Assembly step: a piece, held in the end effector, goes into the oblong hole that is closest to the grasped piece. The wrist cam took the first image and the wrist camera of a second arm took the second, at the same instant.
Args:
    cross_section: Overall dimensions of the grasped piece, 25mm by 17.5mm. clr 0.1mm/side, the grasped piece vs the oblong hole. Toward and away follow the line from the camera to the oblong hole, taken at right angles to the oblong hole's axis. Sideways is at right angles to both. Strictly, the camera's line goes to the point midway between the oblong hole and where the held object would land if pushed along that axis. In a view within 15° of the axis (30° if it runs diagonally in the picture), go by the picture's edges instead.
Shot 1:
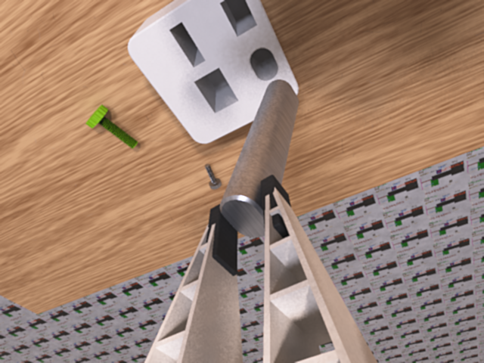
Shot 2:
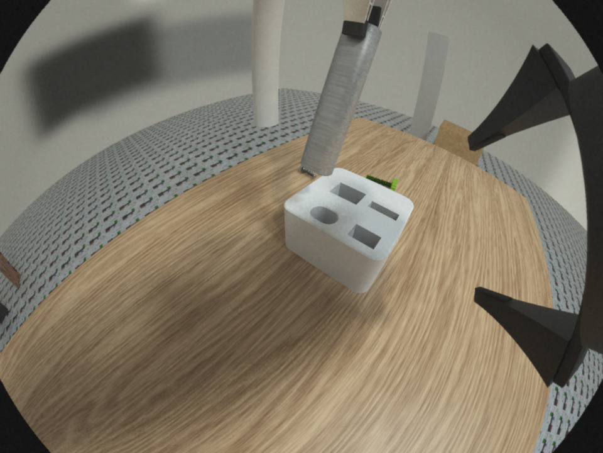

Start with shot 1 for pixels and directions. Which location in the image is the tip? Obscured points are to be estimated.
[282, 96]

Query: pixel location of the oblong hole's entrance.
[264, 65]

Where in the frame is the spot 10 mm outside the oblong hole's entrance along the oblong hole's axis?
[265, 70]

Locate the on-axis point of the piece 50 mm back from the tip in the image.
[269, 138]

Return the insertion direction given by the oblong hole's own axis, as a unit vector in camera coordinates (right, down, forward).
[-0.04, -0.64, 0.77]

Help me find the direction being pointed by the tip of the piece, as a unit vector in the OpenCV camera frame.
[0.23, -0.65, 0.73]

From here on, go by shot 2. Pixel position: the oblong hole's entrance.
[324, 213]

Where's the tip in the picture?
[315, 169]

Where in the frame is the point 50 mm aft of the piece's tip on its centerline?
[337, 103]

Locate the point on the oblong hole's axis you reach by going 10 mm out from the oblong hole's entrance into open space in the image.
[325, 204]

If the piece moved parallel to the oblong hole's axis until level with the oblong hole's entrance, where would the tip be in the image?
[312, 211]

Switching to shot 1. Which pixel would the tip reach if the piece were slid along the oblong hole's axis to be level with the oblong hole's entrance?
[274, 73]

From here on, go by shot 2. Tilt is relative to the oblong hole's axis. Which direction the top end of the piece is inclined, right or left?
It is inclined to the right.

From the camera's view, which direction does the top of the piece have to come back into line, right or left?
Left

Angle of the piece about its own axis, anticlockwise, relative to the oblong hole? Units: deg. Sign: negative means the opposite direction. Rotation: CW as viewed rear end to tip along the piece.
6

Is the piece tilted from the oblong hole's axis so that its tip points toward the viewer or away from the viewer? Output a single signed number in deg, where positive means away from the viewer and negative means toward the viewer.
-10

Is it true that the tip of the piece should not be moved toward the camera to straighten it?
Yes

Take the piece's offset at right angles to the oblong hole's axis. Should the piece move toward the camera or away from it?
toward

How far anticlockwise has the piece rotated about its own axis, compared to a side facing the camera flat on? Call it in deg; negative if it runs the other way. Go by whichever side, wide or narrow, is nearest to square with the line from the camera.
-22

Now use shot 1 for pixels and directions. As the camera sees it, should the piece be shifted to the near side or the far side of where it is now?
the near side

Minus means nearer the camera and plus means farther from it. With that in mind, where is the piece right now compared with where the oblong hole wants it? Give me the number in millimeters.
+8.4 mm
